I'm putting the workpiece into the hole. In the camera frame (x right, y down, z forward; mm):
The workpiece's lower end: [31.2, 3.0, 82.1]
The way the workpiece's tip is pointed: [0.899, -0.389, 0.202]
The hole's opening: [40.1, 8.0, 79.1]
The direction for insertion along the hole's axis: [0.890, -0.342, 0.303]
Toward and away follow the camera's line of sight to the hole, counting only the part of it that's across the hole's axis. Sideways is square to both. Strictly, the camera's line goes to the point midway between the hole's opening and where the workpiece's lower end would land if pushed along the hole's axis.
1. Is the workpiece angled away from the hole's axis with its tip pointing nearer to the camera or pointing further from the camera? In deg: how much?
6.4° nearer
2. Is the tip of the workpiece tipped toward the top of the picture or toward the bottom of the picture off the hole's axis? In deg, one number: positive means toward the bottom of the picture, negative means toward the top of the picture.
-0.7
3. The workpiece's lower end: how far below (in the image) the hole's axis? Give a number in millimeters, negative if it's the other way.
-9
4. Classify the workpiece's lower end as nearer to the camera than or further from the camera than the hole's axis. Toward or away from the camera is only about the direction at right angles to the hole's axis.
Further
